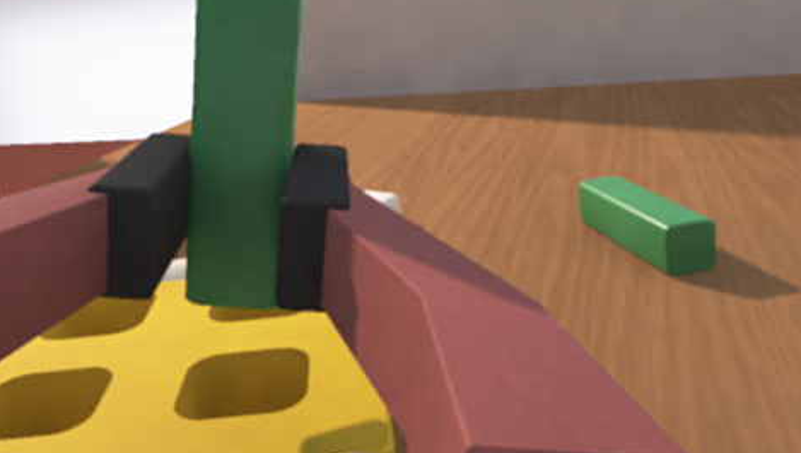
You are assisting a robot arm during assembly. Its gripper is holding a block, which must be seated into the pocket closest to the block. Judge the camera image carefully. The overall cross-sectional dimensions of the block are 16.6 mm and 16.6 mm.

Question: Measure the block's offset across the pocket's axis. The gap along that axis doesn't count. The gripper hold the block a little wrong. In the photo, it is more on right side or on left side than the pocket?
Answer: Right side

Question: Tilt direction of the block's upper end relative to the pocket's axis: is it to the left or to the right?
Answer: right

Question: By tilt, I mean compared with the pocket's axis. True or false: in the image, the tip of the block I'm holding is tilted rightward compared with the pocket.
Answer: False

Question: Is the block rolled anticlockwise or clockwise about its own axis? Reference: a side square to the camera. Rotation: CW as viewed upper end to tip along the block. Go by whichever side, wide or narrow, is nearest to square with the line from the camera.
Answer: clockwise
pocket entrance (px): (244,381)
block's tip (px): (237,290)
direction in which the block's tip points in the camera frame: [-0.07, 0.97, 0.21]
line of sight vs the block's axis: 67.1°
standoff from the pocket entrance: 18 mm
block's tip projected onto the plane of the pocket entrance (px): (250,382)
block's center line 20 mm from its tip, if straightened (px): (221,182)
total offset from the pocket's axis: 1 mm
